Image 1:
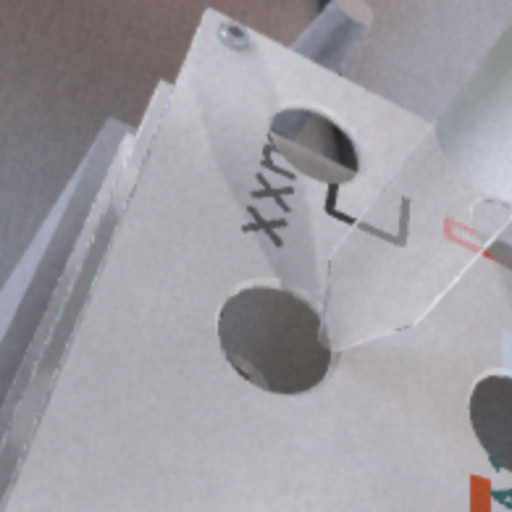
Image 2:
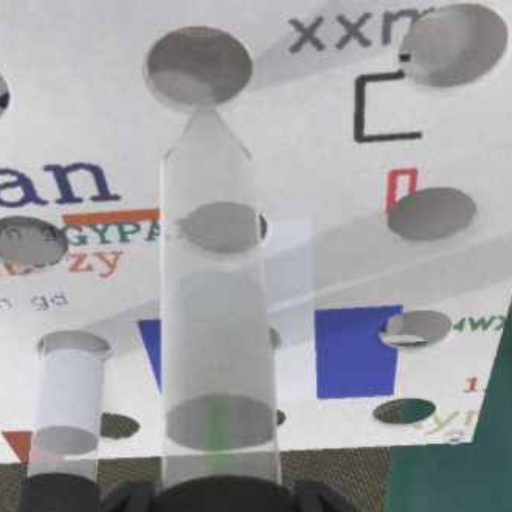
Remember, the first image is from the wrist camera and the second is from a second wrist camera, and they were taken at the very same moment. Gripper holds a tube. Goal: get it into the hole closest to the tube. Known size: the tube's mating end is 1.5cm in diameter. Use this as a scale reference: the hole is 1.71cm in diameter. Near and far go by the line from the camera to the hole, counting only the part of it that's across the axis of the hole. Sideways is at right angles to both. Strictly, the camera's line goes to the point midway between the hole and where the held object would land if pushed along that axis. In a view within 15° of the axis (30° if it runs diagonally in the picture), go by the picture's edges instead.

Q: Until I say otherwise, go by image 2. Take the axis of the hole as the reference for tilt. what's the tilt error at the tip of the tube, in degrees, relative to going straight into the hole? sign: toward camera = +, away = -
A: -2°

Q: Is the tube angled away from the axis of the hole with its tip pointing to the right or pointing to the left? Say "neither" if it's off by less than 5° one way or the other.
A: neither

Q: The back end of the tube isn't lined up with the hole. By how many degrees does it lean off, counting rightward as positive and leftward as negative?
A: +2°

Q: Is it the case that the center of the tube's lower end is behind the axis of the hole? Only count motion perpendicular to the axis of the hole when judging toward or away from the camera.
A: yes

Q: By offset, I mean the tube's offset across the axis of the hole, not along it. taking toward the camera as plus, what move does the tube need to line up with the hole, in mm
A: +6 mm

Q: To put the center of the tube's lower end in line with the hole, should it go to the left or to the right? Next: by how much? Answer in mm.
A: 1 mm left

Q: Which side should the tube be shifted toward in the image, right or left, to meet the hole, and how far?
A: Left, 1 mm
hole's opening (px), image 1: [280, 334]
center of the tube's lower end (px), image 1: [330, 340]
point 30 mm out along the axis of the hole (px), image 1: [397, 207]
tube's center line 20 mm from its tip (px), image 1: [404, 253]
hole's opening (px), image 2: [199, 73]
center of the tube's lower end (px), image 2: [205, 113]
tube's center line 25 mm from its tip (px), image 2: [210, 225]
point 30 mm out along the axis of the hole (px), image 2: [197, 216]
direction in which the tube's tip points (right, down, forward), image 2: [-0.04, -0.84, 0.54]
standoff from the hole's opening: 2 mm
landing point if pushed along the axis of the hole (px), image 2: [205, 102]
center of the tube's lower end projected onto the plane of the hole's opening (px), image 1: [322, 348]
